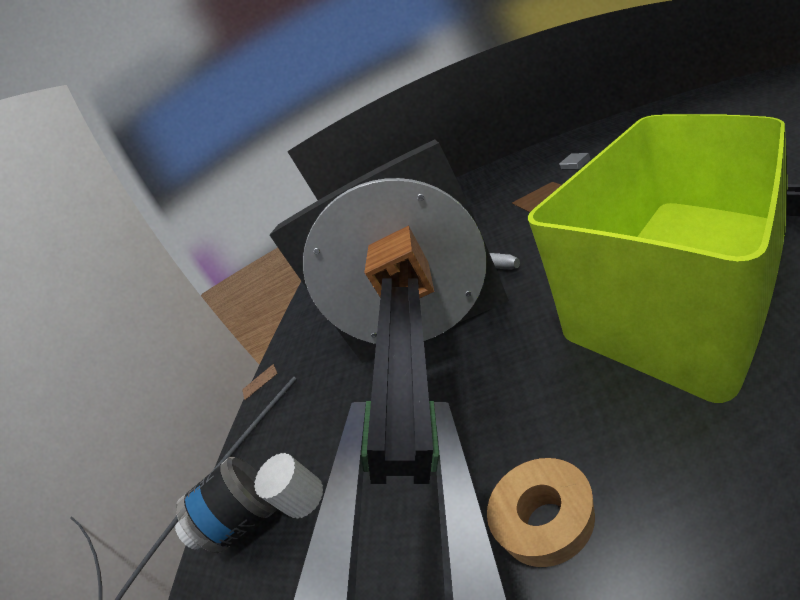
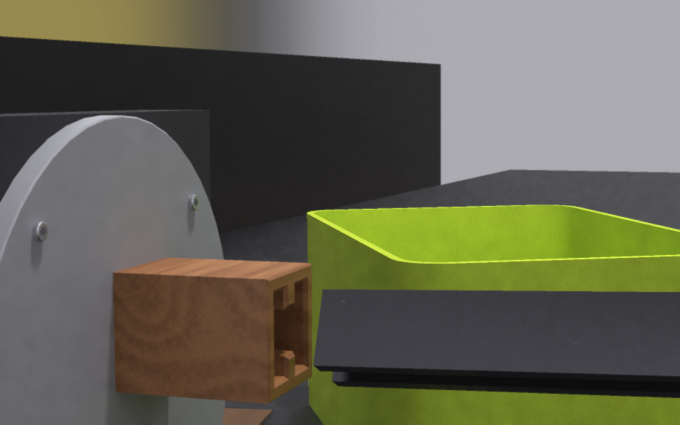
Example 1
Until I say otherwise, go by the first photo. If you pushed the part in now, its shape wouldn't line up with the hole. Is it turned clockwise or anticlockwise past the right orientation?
It's turned clockwise past it.

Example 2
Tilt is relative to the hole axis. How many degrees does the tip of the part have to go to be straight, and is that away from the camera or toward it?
2°, toward the camera

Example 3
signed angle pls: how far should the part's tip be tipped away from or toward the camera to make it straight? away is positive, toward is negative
-2°

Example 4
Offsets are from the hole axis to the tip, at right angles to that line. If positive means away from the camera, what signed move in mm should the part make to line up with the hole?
-1.3 mm

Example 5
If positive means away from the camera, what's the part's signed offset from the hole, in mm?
+1.3 mm

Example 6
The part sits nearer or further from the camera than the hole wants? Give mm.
Further, 1.3 mm.
